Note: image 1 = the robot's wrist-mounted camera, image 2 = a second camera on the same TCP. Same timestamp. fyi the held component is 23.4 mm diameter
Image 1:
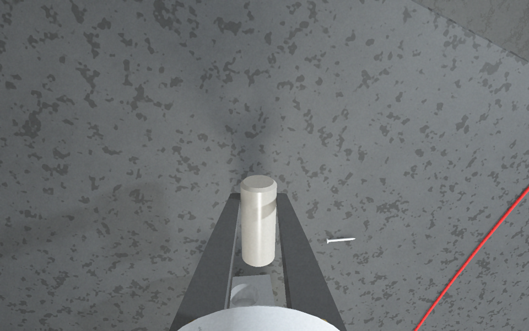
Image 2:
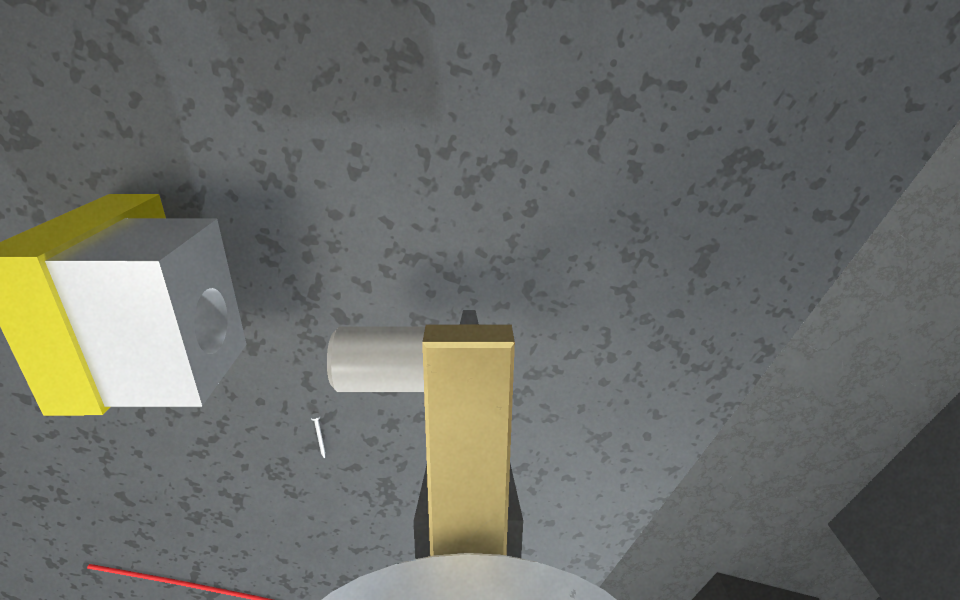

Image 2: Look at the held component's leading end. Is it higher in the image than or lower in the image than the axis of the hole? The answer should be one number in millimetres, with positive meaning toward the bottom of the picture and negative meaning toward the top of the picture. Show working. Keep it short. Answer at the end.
Tip at x=334, y=358, hole at x=212, y=321
Gap along the axis ≈ 44.9 mm
Pushed straight in, it lands at x=207, y=358
Its miss has a component of 37.9 px toward the bottom of the picture
Scale that way ≈ 2.8 px/mm
Offset = 37.9 / 2.8 = 13.5 mm
Answer: +13.5

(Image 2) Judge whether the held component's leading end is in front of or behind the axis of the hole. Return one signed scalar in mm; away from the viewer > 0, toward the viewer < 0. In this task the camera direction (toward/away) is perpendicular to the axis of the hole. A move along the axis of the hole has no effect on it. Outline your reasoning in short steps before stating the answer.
Image 2: tip at x=334, y=358, hole at x=212, y=321
Image 1: tip at x=258, y=257, hole at x=244, y=295
Let g be the gap along the axis, d the offset away from image 2's camera, and s the offset downward in image 2
s ≈ 13.5 mm
In image 2 it looks 39.0 mm out along the axis: 0.9 g + 0.44 d - 0.02 s = 39.0
In image 1 it looks 10.5 mm across the axis (right is positive): 0.51 d + 0.86 s = 10.5
Solving: g = 44.7 mm, d = -2.2 mm
Answer: -2.2
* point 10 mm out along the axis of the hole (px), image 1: x=244, y=285
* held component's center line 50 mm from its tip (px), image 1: x=258, y=195
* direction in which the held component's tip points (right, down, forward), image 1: [-0.01, 0.92, 0.38]
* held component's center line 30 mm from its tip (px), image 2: x=418, y=358
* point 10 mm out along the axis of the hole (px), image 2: x=239, y=321
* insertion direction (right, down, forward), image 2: [-1.00, 0.00, -0.02]
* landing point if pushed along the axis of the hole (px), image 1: x=258, y=303

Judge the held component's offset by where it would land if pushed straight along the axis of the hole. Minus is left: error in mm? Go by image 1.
10.8 mm

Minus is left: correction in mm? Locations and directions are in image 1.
-10.8 mm
